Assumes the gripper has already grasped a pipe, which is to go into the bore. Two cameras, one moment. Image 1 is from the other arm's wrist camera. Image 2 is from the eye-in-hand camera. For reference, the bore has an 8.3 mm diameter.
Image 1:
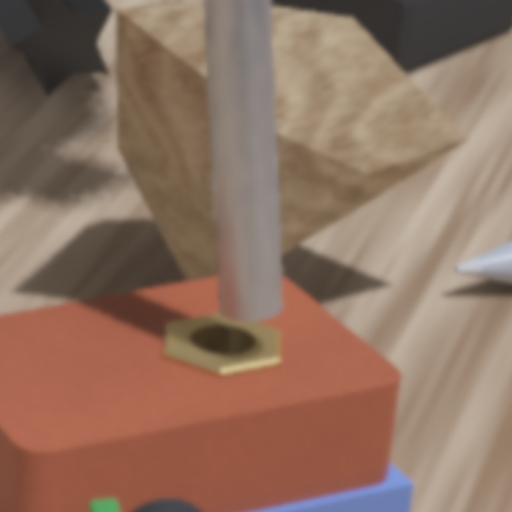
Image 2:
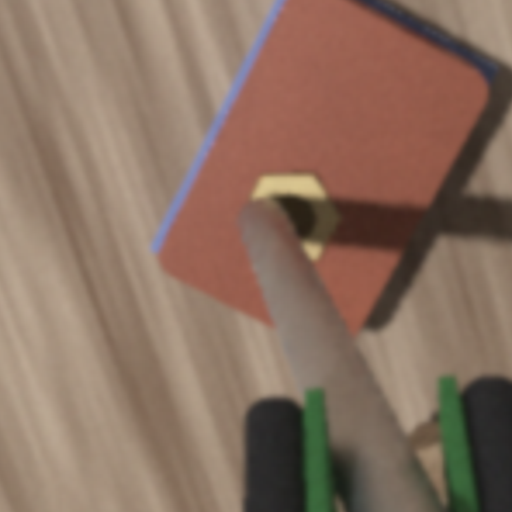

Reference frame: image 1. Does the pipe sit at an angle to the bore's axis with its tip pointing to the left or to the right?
Right

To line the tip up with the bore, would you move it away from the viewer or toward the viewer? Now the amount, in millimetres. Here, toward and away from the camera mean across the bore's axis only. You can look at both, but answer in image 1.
Away, 2.7 mm

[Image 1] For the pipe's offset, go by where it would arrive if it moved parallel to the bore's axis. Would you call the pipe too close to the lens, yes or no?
Yes

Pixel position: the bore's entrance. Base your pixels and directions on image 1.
(223,339)

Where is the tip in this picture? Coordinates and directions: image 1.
(250,309)

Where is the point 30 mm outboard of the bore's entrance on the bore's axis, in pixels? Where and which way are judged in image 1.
(242,109)

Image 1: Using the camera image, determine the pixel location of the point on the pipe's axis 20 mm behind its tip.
(243,151)

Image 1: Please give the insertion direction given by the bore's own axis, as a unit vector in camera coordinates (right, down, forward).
[0.00, 0.85, 0.52]

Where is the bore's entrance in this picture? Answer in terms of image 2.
(289,218)

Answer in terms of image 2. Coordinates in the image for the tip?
(262,221)

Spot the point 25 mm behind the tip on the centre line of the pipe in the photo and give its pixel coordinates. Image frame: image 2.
(278,256)

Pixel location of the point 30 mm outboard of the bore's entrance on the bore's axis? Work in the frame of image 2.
(283,264)

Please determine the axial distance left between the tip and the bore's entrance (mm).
5.7 mm

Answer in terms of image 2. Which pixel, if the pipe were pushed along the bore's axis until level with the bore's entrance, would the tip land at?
(264,214)

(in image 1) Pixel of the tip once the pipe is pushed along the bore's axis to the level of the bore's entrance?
(247,351)

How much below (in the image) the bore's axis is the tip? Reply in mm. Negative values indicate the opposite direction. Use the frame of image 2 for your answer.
-0.8

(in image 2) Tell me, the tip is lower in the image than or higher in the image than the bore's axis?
Higher

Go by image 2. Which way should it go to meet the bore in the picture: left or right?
Right
